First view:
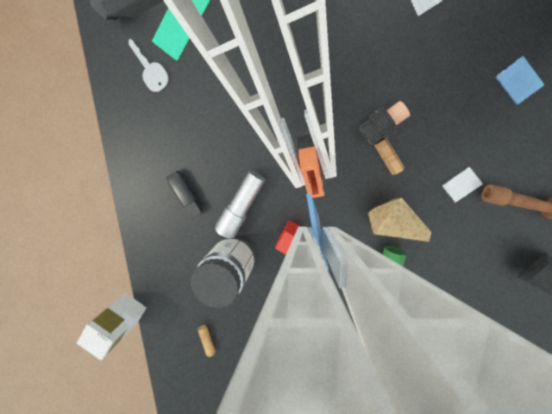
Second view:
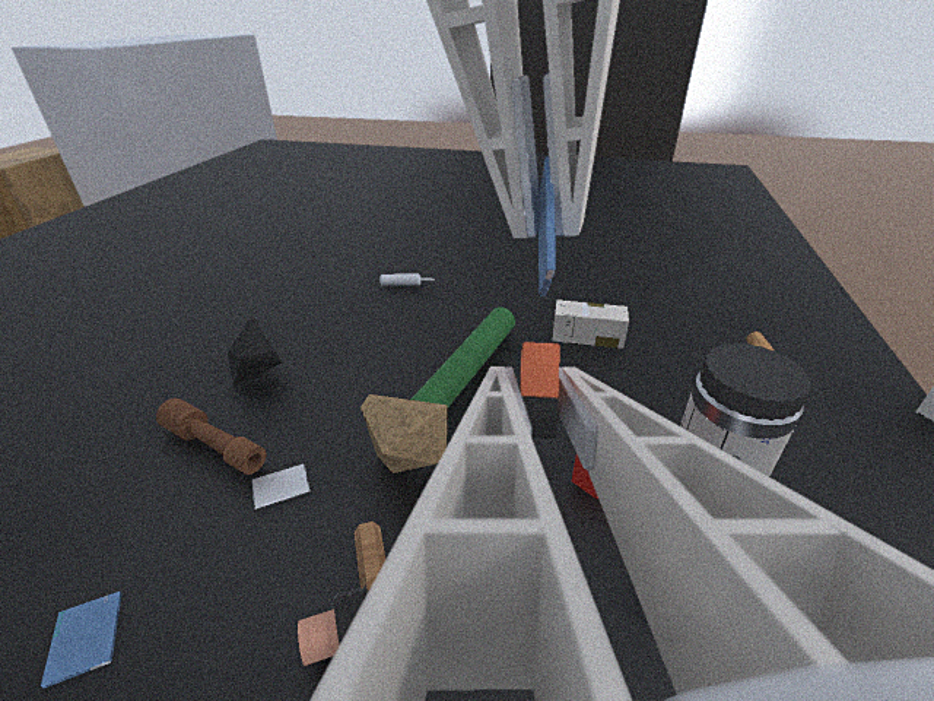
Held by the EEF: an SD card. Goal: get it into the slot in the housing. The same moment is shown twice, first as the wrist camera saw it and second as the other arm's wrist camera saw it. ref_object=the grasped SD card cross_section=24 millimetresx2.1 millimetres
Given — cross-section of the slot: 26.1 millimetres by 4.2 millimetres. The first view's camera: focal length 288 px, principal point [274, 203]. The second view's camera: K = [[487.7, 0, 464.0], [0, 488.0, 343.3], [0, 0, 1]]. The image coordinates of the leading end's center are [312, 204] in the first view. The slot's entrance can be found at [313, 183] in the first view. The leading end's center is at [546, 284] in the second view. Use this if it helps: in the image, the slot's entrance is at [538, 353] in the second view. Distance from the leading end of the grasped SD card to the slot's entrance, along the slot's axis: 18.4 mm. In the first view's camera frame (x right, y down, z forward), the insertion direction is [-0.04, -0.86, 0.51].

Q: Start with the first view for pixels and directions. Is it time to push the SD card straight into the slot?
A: Not yet. Tilt the SD card's rear end 2° to the left, pivoting on its leading end. Shift the SD card 0.0019 m to the right and 0.0077 m further from the camera. Then slide it straight in.
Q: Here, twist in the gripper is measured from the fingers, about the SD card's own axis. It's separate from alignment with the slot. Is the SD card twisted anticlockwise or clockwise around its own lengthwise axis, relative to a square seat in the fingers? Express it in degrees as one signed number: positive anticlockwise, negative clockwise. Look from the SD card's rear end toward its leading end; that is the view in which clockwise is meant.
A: +17
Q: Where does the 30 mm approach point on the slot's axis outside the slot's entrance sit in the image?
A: [319, 230]
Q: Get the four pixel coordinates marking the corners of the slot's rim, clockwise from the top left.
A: [306, 171], [313, 169], [319, 194], [312, 195]
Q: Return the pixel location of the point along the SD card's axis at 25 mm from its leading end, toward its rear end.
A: [320, 248]
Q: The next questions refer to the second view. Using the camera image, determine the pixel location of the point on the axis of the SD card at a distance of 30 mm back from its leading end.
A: [545, 186]
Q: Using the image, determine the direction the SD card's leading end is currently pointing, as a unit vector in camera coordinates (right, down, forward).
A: [-0.02, 0.98, -0.19]
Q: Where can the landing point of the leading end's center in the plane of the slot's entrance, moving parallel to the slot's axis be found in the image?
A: [544, 348]
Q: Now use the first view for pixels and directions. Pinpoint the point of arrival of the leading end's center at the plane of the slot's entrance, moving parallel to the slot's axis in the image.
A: [309, 176]
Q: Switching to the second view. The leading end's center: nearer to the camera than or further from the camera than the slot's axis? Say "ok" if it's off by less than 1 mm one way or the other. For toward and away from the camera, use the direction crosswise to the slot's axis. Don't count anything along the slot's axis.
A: nearer
